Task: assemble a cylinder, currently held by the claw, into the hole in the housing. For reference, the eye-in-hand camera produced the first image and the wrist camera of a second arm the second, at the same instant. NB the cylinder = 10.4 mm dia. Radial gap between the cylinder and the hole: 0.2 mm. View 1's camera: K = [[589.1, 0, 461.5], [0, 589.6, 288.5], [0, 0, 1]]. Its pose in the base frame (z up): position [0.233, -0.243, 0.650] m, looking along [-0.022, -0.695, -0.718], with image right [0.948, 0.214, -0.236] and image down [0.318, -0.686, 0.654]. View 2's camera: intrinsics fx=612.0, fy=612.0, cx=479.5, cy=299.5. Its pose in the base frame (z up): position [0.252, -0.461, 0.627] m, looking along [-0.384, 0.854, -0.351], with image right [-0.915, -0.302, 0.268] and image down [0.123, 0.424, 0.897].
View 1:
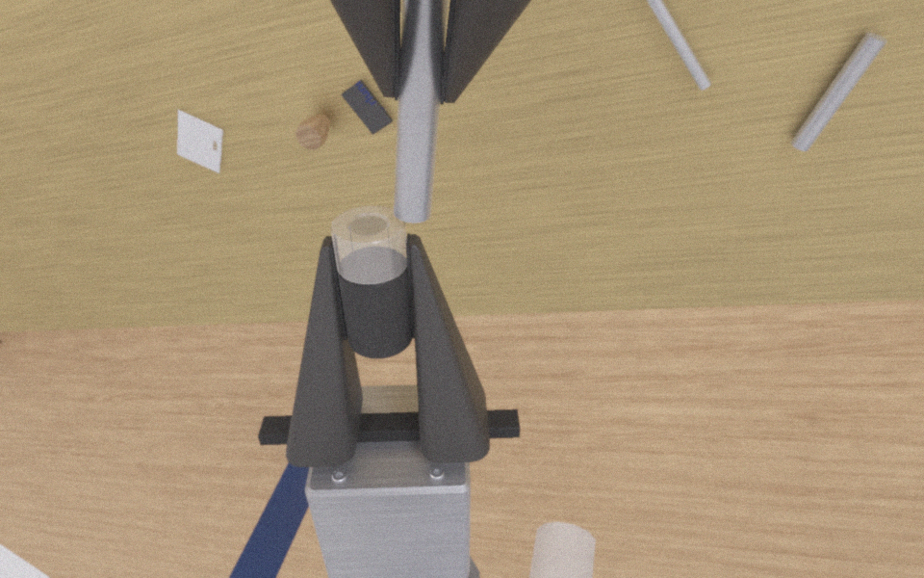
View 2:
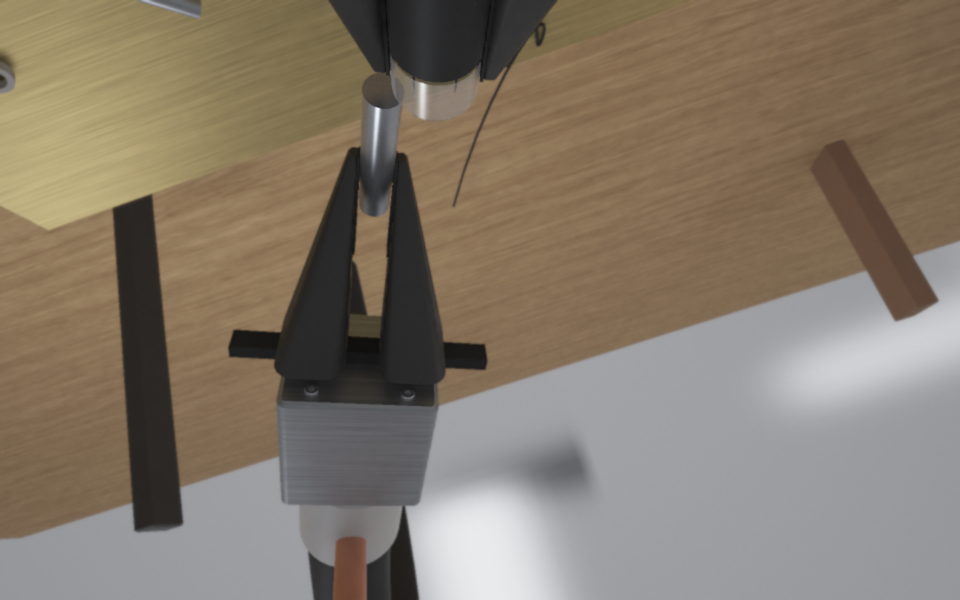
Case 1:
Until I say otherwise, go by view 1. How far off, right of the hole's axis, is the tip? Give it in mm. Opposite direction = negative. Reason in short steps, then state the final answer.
Tip at (412, 213), hole at (368, 223)
Gap along the axis ≈ 3.2 mm
Pushed straight in, it lands at (412, 223)
Its miss has a component of 44.6 px right
Scale that way ≈ 3.57 px/mm
Offset = 44.6 / 3.57 = 12.5 mm
=> 12.5
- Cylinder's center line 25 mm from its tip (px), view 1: (417, 127)
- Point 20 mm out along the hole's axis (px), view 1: (360, 157)
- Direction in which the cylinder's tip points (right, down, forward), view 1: [-0.10, 0.80, 0.59]
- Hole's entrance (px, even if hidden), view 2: (434, 84)
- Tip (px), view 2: (383, 90)
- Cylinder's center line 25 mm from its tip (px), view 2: (378, 144)
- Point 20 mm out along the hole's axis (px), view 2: (433, 130)
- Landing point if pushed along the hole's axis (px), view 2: (382, 82)
